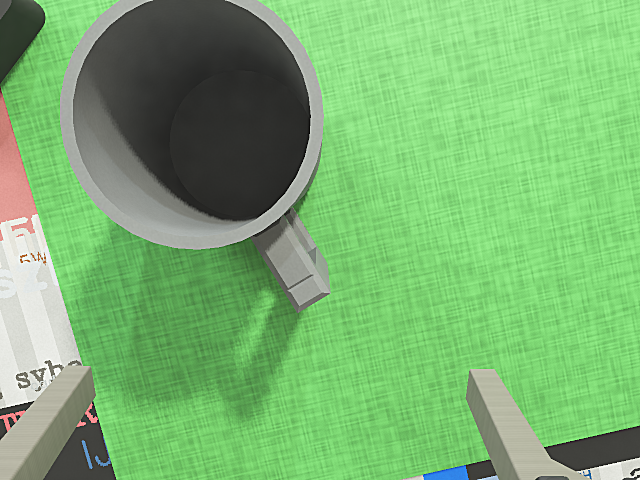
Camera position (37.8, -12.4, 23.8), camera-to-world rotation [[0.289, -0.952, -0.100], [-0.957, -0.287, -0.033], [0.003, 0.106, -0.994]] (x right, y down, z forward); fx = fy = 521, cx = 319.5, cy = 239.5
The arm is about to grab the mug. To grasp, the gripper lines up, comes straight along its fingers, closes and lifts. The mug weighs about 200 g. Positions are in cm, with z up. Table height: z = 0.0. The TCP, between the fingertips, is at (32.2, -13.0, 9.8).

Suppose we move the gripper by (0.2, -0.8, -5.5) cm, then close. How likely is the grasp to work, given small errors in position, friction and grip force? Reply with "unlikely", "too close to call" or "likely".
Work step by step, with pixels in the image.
Open fingertips: (177, 329) and (448, 331)
Their height above the table: 4.3 cm
Way in: clear.
Between the pads: nothing. They close 1.2 cm to the side of it.
Answer: unlikely

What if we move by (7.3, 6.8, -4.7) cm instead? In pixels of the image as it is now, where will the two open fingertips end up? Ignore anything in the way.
(14, 84) and (312, 87)

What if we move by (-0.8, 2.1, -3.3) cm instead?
(70, 350) and (375, 353)

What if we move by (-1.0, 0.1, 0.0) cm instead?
(81, 413) and (452, 416)
